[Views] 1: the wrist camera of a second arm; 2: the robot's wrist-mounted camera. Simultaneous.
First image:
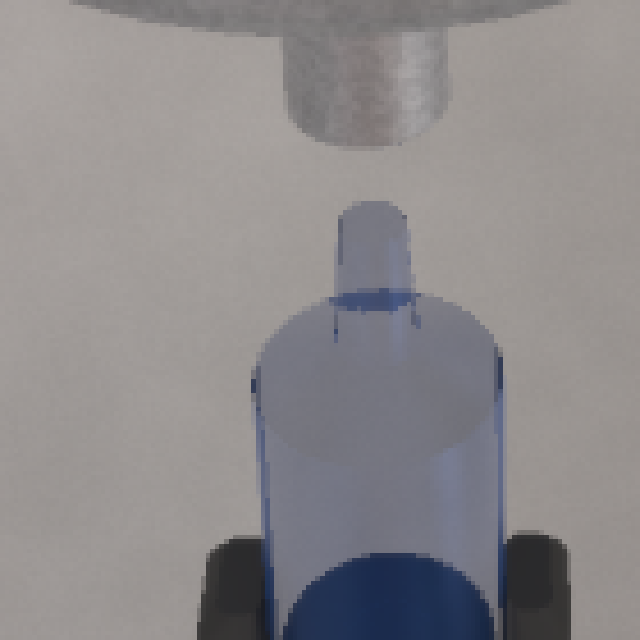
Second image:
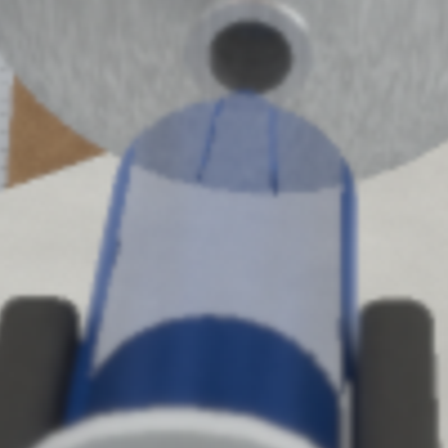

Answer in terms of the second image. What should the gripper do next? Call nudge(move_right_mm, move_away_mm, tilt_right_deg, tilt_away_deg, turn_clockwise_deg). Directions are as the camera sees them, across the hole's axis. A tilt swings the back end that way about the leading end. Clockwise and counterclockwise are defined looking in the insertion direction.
nudge(0.0, 0.0, 0, 0, 0)
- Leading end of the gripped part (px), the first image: [372, 222]
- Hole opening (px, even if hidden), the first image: [367, 102]
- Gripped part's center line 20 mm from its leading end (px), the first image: [381, 451]
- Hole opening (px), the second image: [250, 57]
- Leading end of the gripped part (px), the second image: [244, 117]
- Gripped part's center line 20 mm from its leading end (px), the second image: [229, 261]
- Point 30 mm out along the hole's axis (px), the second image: [229, 263]
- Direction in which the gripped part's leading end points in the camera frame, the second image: [0.00, -0.46, 0.89]
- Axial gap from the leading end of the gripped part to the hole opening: 9.7 mm
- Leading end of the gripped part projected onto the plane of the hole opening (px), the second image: [250, 57]
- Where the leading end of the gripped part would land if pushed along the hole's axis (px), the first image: [367, 102]
